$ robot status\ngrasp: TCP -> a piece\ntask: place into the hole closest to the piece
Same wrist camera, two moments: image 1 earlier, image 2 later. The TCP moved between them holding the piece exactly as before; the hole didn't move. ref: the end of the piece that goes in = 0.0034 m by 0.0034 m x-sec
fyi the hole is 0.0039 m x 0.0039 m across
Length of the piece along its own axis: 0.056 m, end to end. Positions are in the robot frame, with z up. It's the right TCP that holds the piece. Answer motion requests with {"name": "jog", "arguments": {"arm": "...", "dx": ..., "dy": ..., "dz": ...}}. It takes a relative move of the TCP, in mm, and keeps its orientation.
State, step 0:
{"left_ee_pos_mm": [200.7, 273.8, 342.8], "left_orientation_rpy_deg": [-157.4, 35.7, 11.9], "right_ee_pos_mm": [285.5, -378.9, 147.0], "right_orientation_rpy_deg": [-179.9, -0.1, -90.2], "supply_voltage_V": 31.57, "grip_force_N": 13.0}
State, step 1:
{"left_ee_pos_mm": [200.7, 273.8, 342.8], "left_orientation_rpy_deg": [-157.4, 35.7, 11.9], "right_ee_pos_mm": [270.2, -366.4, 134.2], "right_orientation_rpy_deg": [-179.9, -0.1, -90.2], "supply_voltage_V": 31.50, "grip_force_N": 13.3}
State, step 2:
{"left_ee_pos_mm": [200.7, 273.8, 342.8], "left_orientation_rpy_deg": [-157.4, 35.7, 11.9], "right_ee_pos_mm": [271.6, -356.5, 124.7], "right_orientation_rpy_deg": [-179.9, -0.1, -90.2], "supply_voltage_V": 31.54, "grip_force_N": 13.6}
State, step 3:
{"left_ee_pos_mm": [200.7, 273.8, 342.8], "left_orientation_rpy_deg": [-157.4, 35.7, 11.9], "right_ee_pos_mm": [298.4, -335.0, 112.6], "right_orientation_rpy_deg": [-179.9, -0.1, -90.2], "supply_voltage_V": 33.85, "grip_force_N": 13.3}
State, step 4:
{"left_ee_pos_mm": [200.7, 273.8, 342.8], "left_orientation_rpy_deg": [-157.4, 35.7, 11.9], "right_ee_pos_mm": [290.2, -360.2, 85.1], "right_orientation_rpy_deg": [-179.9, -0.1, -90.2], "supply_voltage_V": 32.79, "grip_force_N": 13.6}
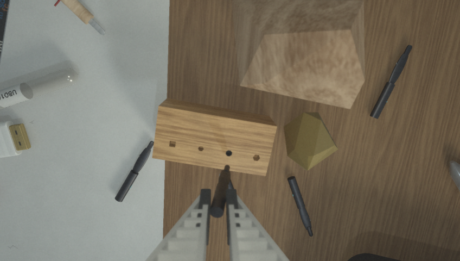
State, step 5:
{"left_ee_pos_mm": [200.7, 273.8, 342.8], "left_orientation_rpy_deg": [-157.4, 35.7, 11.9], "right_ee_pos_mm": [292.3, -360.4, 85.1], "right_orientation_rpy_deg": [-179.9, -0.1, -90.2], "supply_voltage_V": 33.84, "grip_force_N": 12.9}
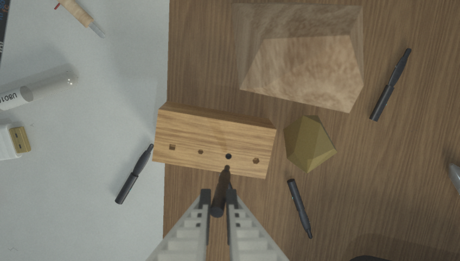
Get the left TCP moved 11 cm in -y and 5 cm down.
{"name": "jog", "arguments": {"arm": "left", "dx": 0.0, "dy": -110.0, "dz": -50.0}}
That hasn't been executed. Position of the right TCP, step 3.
[298.4, -335.0, 112.6]
